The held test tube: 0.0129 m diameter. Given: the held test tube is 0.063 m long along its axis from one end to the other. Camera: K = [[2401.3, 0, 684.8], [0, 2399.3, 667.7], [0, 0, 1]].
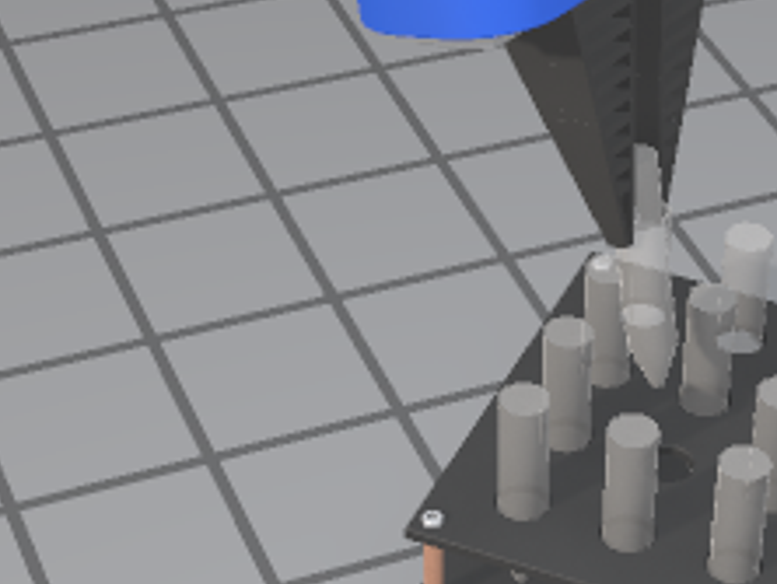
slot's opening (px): [667, 463]
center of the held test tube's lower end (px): [657, 384]
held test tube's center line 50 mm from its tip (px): [636, 202]
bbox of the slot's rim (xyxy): [640, 445, 693, 480]
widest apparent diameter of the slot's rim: 52 px
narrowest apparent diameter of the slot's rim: 35 px
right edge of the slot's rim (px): [693, 465]
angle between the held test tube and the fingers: 0°
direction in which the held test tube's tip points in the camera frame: [0.10, 0.84, 0.53]
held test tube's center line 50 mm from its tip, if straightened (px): [668, 226]
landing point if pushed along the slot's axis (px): [652, 457]
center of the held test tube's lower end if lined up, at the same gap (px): [672, 389]
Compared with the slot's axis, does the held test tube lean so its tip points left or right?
right
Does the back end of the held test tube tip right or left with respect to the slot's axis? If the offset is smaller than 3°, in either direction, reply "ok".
left
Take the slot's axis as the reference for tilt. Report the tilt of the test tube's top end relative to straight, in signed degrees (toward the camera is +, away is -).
-14°
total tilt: 17°
